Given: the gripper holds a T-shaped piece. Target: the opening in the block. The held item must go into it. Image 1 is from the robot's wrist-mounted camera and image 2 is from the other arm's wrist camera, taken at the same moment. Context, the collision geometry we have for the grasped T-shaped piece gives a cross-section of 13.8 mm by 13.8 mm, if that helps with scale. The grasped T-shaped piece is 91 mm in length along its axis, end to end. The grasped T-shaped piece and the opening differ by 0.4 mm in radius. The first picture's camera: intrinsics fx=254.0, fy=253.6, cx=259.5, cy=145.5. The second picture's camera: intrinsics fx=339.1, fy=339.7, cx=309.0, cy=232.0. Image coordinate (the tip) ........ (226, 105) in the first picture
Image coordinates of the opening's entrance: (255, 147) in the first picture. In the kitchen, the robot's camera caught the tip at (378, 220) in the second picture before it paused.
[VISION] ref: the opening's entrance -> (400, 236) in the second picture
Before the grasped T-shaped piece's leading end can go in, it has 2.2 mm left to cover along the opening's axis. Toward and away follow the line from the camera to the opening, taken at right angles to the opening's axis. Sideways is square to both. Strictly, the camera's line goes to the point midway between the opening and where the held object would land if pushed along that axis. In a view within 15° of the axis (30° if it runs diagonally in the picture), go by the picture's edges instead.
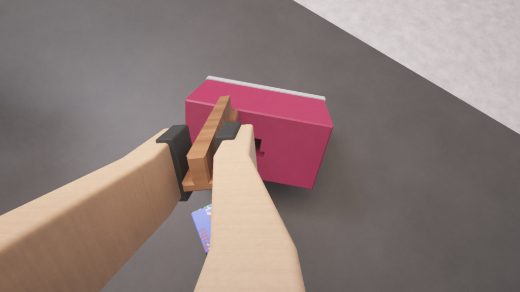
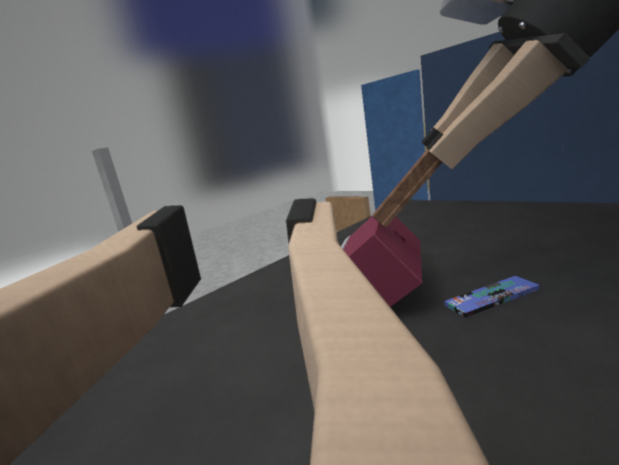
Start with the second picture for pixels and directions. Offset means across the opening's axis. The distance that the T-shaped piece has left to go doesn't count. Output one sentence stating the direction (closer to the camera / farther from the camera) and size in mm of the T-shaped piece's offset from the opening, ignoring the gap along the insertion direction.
The T-shaped piece is 28 mm closer to the camera.

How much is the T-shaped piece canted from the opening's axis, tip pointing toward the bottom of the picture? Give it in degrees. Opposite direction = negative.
8

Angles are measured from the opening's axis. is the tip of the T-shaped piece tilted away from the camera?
no

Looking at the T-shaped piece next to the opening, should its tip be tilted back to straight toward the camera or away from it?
Its tip should be tilted back away from the camera.

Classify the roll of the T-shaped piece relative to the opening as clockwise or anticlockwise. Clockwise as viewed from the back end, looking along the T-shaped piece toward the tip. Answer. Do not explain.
Anticlockwise

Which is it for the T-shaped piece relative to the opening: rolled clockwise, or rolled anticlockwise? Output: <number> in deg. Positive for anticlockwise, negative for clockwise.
14

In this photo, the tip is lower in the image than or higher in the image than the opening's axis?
Higher

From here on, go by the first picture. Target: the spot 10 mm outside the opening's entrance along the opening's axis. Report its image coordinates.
(253, 154)

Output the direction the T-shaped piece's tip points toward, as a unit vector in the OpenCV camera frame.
[-0.02, -0.40, 0.92]

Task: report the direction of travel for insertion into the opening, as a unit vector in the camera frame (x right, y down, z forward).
[0.10, -0.49, 0.87]

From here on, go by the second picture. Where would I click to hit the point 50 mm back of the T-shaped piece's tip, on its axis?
(416, 175)

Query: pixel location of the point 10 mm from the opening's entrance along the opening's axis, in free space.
(408, 229)

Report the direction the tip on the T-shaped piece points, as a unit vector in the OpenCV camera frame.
[-0.58, 0.75, 0.32]

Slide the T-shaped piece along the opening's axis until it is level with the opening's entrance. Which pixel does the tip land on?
(376, 222)

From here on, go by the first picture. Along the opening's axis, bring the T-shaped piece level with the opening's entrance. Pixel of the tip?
(227, 104)

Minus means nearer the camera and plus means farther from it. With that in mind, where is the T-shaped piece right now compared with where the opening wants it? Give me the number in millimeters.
-23 mm

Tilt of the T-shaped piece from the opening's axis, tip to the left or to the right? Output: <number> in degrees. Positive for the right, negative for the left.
-4
